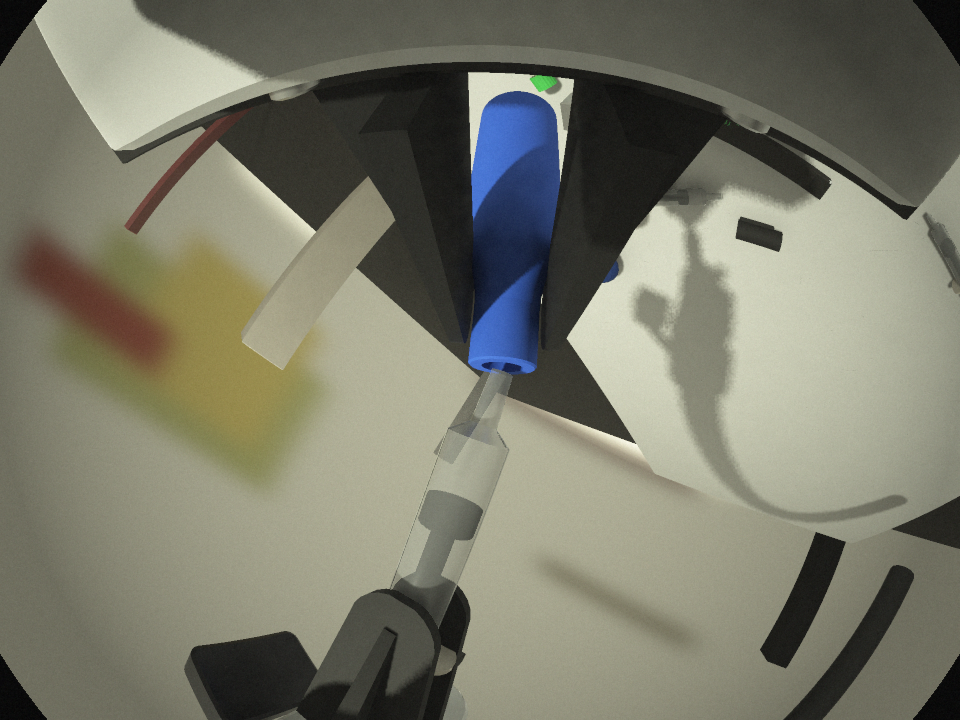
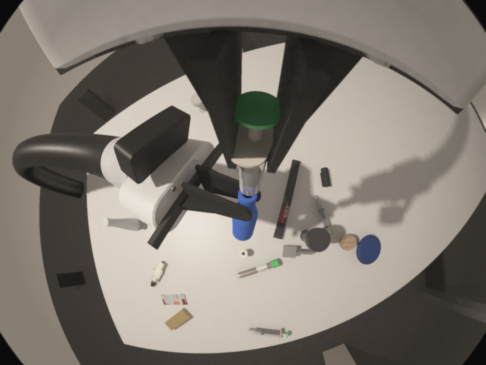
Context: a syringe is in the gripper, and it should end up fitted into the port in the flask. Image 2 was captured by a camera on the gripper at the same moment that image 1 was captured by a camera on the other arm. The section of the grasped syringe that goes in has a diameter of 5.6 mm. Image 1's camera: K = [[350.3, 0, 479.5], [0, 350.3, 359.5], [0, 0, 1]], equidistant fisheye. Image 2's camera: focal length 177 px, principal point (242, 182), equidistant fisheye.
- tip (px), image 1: (502, 372)
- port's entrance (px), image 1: (502, 367)
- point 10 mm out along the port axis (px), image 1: (497, 416)
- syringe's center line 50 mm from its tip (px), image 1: (422, 588)
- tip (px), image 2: (249, 193)
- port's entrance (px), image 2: (248, 193)
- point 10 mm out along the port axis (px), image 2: (249, 185)
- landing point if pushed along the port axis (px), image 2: (249, 193)
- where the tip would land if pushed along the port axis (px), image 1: (502, 368)

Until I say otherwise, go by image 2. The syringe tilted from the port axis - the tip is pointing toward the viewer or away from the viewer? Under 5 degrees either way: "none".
away

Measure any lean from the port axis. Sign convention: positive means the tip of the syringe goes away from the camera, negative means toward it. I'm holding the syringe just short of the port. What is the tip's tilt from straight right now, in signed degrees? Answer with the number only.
15

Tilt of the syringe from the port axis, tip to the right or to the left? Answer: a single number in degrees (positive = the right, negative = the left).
1

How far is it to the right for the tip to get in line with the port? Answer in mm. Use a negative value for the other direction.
-1

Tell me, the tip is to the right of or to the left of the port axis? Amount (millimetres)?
right, 1 mm

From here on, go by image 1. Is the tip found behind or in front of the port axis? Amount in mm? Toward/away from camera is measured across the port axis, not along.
behind, 1 mm
